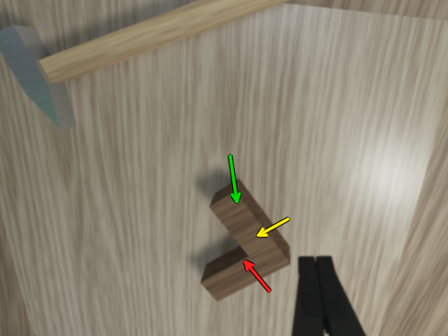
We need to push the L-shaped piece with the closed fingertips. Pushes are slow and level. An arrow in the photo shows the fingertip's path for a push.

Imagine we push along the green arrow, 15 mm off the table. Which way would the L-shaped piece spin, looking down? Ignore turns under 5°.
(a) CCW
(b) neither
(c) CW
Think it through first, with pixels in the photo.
The push goes from [230, 155] to [236, 201].
In the photo, it goes mostly down.
The center of mass is at [245, 245].
The push's line passes through the center of mass.
Pushing down, through the center of mass, slides it with almost no turn.
Answer: b
